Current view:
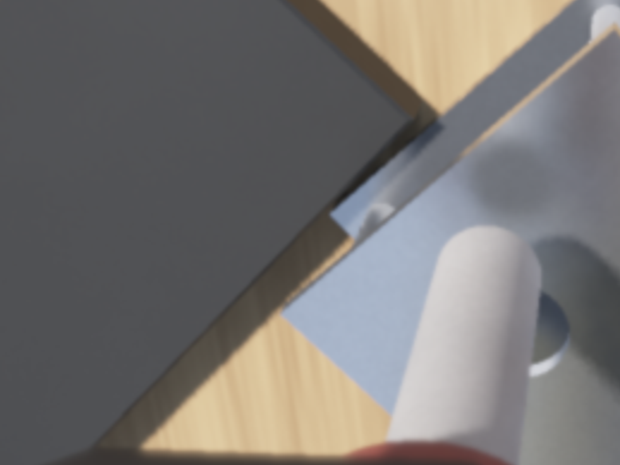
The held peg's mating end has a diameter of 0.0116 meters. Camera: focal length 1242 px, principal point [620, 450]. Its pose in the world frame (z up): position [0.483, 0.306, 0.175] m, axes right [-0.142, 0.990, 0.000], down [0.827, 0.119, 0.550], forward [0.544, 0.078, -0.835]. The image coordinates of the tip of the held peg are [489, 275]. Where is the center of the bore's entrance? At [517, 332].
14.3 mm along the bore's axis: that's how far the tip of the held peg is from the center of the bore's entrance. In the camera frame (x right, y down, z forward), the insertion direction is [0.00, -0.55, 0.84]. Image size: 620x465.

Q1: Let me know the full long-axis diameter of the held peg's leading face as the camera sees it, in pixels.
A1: 105 px

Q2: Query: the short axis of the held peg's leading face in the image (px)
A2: 94 px

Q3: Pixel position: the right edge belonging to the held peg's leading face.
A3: [540, 284]

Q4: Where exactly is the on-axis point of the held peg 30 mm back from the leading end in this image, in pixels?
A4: [459, 418]

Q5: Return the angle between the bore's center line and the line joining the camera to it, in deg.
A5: 28°

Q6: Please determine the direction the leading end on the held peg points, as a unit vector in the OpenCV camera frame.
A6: [0.00, -0.55, 0.84]

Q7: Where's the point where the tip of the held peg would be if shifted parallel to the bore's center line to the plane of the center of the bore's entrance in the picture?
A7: [499, 223]

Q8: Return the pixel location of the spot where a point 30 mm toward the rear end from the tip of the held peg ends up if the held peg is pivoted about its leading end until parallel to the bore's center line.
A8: [459, 418]

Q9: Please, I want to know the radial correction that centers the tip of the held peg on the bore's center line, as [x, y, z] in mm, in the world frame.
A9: [14.4, 3.6, 0.0]

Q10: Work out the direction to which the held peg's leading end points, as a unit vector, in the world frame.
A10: [0.00, 0.00, -1.00]

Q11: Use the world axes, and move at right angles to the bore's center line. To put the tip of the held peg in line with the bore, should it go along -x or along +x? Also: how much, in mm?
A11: +x, 14.4 mm

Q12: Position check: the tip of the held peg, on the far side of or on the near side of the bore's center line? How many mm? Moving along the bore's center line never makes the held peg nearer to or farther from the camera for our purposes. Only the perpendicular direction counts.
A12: near side, 14.1 mm

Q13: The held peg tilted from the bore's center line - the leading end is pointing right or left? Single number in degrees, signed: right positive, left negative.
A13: 0

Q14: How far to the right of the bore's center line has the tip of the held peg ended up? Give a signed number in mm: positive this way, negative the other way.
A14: -4.5
